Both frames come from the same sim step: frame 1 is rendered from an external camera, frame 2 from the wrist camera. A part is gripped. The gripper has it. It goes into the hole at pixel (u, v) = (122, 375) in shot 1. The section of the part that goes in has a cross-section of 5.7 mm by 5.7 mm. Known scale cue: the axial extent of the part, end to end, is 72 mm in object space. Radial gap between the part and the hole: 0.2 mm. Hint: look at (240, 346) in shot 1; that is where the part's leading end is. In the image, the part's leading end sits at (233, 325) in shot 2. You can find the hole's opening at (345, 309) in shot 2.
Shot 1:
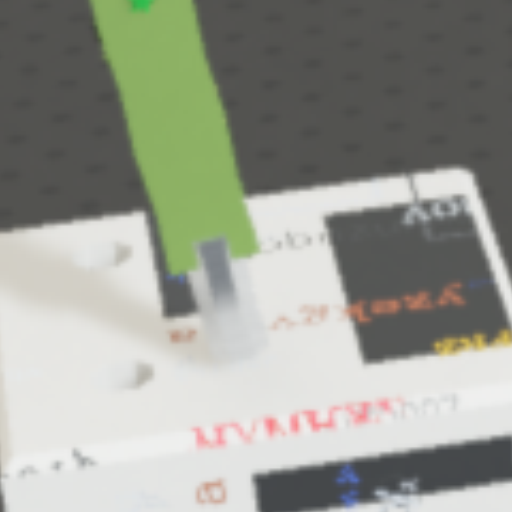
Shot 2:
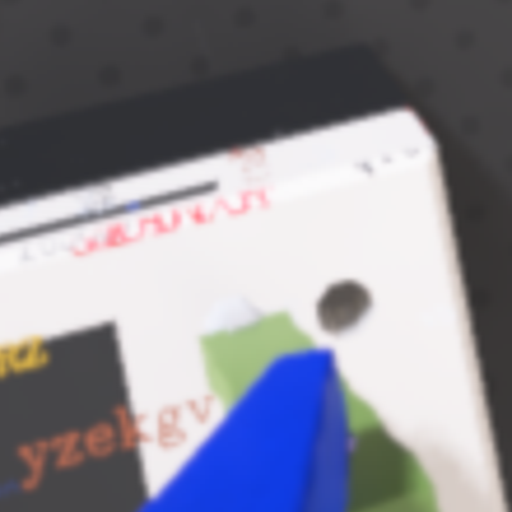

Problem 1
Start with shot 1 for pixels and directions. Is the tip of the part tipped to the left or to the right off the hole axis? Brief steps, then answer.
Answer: Tip at (240, 346)
30 mm back along its center line: (165, 84)
If it were straight, that would be at (198, 66)
The difference has a component of 36.1 px to the left
At about 10.88 px/mm, that's 36.1 / 10.88 = 3.3 mm
Its back end leans asin(3.3 / 30) = 6° that way, so its tip points to the right
So: Right

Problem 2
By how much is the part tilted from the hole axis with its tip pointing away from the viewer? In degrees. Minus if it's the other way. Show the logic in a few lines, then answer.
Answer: If it were straight, the part would be seen about 62° from end-on
It's seen about 57° from end-on
Its back end leans 62 - 57 = 5° toward the viewer, so its tip points away from the viewer
So: 5

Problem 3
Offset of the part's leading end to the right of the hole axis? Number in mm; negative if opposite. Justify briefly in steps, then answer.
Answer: Tip at (240, 346), hole at (122, 375)
Gap along the axis ≈ 2.5 mm
Pushed straight in, it lands at (243, 368)
Its miss has a component of 120.4 px to the right
Scale that way ≈ 10.36 px/mm
Offset = 120.4 / 10.36 = 11.6 mm
So: 11.6
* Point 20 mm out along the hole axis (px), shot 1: (92, 193)
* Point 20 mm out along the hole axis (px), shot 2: (366, 371)
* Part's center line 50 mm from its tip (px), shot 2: (319, 451)
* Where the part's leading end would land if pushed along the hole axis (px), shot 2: (232, 318)

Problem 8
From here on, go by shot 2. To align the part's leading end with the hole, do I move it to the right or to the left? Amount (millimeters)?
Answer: Right, 11.5 mm

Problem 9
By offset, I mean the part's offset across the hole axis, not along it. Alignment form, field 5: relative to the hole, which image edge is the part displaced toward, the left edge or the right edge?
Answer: Left edge
